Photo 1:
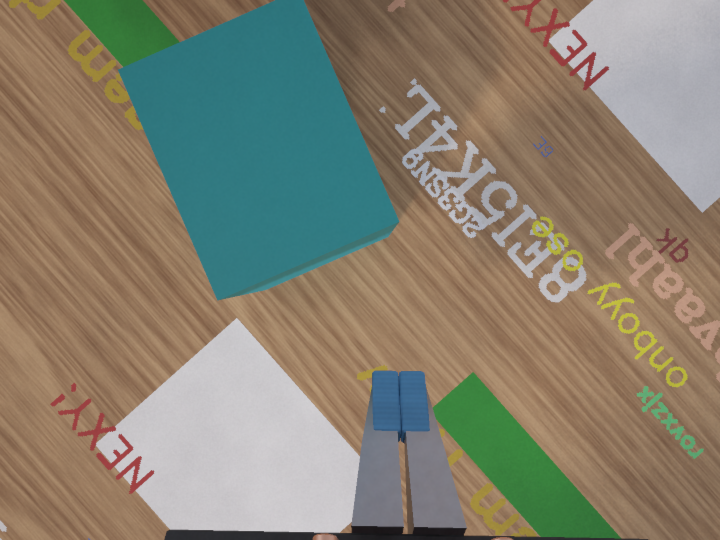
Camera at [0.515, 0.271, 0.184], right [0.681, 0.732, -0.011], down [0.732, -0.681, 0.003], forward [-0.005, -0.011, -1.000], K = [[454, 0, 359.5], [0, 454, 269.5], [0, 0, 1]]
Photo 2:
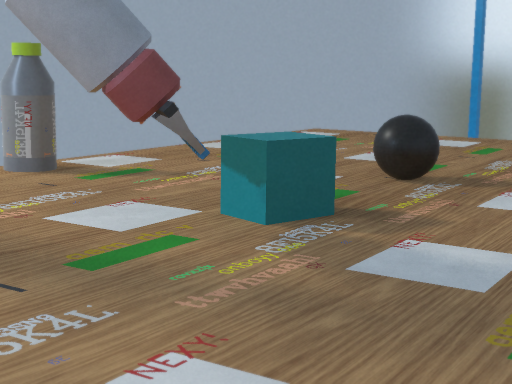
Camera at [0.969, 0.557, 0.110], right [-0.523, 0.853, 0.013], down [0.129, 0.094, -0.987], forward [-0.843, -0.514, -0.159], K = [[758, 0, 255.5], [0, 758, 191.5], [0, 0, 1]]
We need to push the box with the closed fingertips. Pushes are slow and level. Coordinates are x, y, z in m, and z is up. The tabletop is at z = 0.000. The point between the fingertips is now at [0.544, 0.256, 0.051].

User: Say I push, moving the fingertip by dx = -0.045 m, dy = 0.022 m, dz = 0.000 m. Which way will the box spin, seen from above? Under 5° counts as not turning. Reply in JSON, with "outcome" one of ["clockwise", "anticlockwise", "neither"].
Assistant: {"outcome": "anticlockwise"}

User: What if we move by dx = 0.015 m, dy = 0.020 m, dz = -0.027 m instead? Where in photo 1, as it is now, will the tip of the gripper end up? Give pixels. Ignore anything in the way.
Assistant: [463, 352]

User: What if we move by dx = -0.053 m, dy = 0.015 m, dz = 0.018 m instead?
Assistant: [302, 200]

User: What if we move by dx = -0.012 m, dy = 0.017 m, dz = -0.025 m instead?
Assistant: [404, 301]

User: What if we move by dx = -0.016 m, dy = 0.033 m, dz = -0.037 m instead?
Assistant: [426, 261]

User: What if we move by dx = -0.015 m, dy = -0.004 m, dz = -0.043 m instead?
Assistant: [356, 330]

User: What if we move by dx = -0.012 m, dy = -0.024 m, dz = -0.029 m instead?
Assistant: [319, 378]

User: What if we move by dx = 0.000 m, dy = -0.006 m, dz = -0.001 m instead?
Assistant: [383, 389]

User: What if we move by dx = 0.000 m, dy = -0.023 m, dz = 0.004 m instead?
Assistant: [340, 434]
